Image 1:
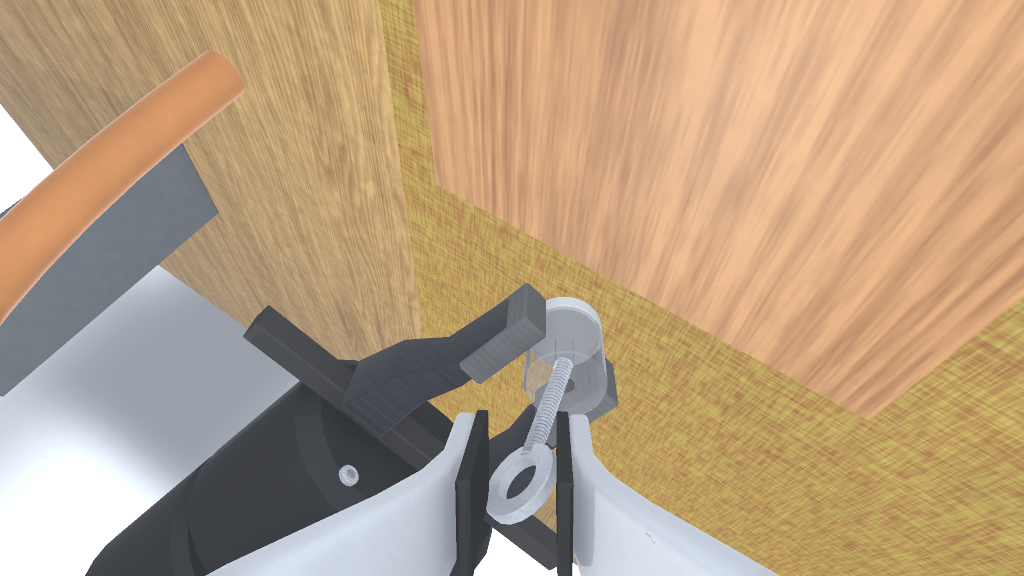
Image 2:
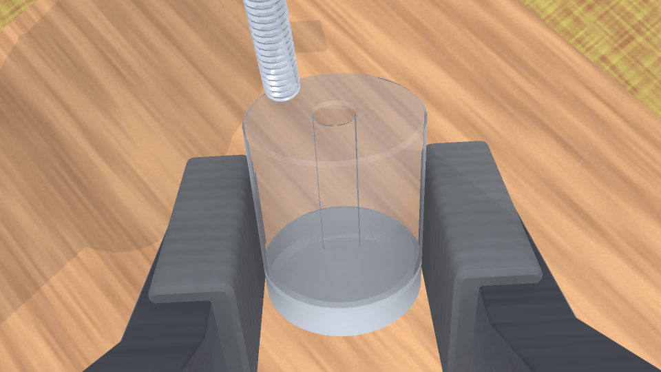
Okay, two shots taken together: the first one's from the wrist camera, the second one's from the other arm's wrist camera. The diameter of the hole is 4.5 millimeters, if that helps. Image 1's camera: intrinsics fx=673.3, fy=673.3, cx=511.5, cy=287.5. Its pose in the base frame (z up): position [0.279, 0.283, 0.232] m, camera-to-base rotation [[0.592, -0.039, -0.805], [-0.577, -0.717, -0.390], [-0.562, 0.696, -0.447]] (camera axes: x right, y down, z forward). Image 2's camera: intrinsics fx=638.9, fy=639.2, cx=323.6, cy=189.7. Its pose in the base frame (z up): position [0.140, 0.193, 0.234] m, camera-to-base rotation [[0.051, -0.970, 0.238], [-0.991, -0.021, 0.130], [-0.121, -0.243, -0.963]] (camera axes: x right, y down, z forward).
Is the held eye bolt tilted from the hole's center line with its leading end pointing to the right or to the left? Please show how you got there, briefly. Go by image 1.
Leading end at [564, 363]
30 mm back along its center line: [522, 479]
If it were straight, that would be at [567, 463]
The difference has a component of 46.7 px to the left
At about 5.43 px/mm, that's 46.7 / 5.43 = 8.6 mm
Its tail end leans asin(8.6 / 30) = 17° that way, so its leading end points to the right
Answer: Right
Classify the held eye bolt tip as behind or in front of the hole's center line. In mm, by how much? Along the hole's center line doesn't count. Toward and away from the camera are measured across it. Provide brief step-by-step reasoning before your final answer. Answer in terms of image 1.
Image 1: leading end at [564, 363], hole at [565, 386]
Image 2: leading end at [282, 89], hole at [334, 112]
Let g be the gap along the axis, d the offset away from image 1's camera, and s the offset to the right in image 1
s ≈ 0.0 mm
In image 1 it looks -4.9 mm out along the axis: 0.63 g + 0.78 d = -4.9
In image 2 it looks 2.8 mm out along the axis: 0.87 g - 0.31 d + 0.37 s = 2.8
Solving: g = 0.8 mm, d = -6.9 mm
Answer: In front, 6.9 mm
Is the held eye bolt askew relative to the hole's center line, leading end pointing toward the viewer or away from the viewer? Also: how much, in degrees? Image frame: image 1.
Toward, 11 degrees
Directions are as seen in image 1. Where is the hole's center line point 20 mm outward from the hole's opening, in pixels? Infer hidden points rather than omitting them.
[567, 449]
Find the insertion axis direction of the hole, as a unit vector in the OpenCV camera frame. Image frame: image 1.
[0.05, -0.51, 0.86]
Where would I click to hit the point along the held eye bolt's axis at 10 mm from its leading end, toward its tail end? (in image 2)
[267, 16]
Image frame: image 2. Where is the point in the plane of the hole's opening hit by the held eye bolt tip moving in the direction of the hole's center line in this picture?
[283, 95]
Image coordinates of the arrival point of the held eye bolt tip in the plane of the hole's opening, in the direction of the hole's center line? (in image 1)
[564, 361]
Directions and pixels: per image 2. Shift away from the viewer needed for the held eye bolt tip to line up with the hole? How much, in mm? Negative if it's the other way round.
-4.7
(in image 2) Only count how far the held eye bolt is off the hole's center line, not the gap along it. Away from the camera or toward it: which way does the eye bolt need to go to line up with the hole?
toward
